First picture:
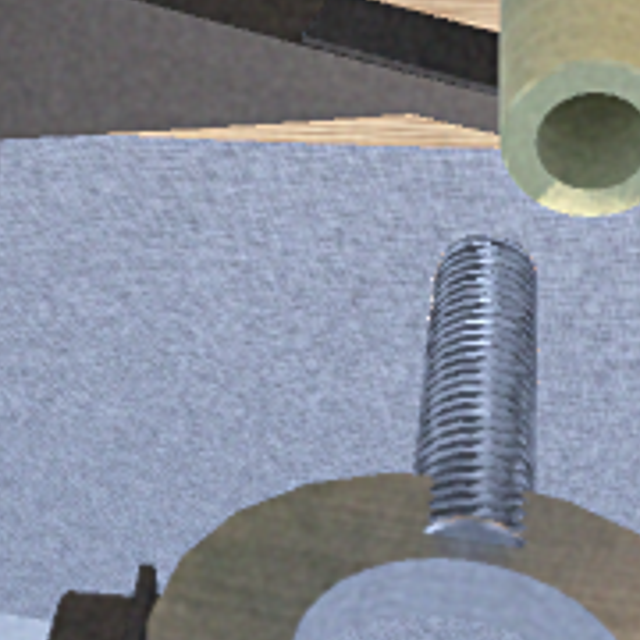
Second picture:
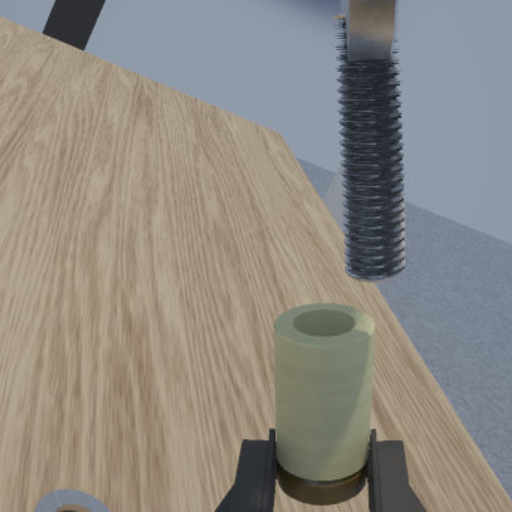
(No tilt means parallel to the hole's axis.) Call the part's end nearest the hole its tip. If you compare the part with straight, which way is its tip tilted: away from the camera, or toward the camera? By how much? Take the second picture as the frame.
Away from the camera, 2.0 degrees

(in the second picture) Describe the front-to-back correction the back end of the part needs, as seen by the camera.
Leaning away from the camera

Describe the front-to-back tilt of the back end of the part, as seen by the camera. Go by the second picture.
Leaning toward the camera

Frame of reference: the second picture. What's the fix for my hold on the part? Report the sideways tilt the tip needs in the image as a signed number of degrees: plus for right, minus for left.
-2.7°

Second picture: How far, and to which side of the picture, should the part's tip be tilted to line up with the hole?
2.7° to the left

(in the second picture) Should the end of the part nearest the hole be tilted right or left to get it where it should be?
left

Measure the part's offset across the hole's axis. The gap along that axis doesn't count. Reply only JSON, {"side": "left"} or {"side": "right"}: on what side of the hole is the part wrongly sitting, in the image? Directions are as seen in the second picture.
{"side": "right"}

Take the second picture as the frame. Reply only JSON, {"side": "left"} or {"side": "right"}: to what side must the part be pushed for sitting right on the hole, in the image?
{"side": "left"}

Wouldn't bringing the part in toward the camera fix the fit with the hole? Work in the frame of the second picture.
No

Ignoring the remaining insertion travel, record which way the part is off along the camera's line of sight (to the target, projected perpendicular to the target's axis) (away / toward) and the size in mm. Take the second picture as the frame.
Toward, 7.0 mm
